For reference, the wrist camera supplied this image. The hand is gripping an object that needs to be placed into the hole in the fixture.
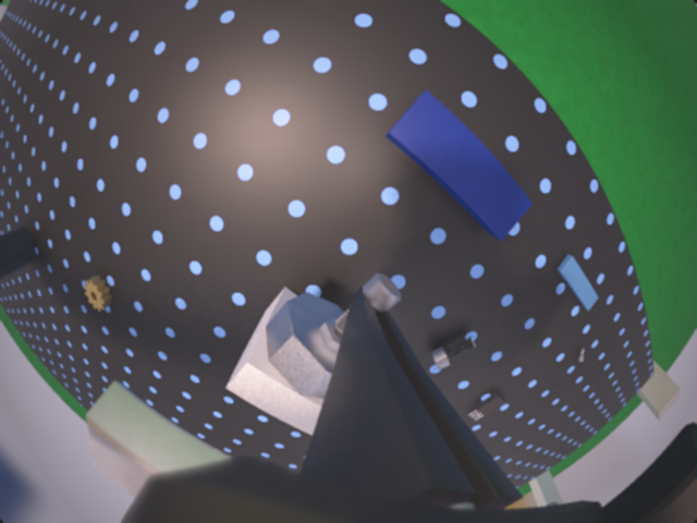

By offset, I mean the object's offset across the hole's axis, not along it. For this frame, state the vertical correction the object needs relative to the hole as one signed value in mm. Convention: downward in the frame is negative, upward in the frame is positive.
-2 mm
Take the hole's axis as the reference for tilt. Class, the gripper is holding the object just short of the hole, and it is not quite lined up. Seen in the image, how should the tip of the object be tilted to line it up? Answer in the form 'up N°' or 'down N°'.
down 2°
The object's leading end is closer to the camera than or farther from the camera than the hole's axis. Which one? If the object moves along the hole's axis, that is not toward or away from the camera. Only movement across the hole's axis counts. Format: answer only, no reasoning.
Farther
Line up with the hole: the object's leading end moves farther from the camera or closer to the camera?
Closer
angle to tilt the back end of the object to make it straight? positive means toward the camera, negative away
-3°
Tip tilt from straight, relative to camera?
3° away from the camera.
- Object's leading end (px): (342, 327)
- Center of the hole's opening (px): (342, 334)
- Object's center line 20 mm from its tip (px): (371, 302)
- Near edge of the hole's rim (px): (338, 338)
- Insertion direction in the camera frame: [-0.64, 0.71, 0.29]
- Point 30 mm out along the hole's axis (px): (386, 292)
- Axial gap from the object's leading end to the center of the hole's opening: 2 mm
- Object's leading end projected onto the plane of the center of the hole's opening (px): (340, 329)
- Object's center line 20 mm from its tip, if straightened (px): (370, 300)
